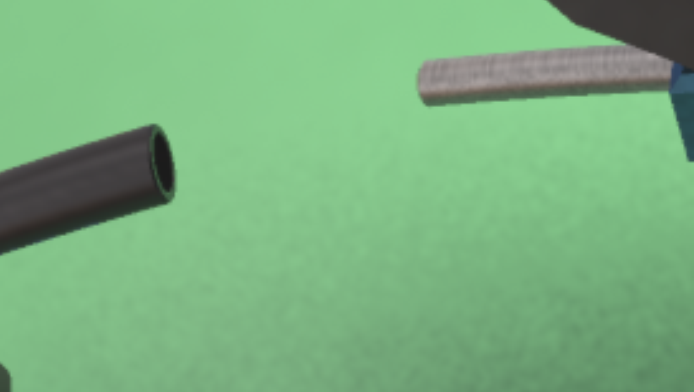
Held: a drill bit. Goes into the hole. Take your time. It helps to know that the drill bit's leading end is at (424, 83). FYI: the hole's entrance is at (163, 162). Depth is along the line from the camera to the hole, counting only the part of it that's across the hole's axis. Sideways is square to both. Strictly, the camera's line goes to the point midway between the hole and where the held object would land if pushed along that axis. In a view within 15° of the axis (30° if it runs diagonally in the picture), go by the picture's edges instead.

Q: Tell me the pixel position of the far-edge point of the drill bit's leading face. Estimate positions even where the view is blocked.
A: (431, 83)

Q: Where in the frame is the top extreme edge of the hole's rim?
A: (158, 133)

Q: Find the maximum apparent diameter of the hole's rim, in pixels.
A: 60 px

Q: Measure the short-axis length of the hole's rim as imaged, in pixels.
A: 17 px

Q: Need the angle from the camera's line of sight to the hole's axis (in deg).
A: 73 degrees

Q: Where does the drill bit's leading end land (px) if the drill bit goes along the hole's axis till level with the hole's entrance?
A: (172, 144)

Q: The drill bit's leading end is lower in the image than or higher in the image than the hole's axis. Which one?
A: higher

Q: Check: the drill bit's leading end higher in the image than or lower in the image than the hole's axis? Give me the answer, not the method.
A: higher

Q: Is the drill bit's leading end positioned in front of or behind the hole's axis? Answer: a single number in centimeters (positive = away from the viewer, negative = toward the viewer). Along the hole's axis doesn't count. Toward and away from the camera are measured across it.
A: 0.57

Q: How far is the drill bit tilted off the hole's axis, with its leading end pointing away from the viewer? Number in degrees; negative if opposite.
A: 21

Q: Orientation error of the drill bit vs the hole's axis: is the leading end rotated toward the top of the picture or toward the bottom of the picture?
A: up

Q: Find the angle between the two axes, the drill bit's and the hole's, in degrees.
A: 22 degrees
